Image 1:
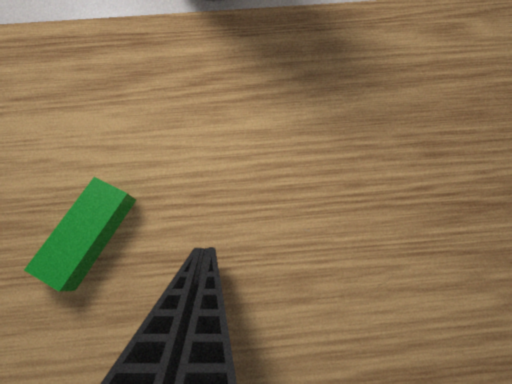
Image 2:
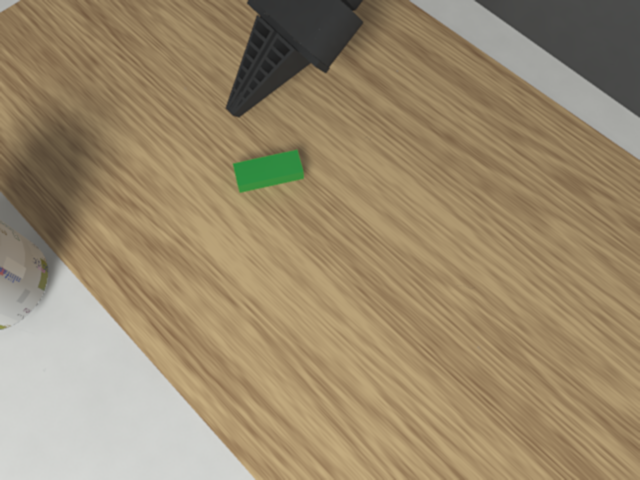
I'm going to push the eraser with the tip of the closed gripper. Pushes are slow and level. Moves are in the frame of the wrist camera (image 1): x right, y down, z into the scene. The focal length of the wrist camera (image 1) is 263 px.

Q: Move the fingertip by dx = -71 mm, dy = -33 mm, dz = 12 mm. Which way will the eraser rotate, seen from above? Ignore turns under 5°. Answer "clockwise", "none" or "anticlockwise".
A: anticlockwise

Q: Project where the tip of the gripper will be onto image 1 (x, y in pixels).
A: [78, 188]

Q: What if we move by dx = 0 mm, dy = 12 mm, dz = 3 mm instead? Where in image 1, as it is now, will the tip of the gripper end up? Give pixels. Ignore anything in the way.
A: [206, 275]

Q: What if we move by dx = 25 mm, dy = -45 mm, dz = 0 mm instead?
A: [255, 164]
